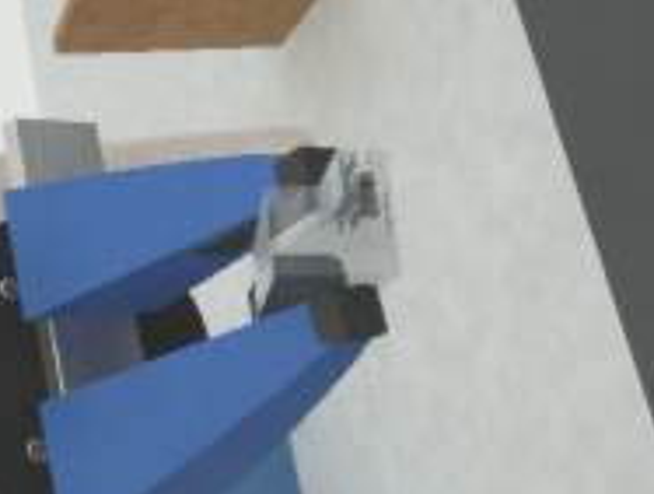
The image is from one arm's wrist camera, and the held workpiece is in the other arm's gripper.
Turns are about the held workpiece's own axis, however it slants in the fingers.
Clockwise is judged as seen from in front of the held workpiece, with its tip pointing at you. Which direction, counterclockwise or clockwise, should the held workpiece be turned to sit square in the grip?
counterclockwise
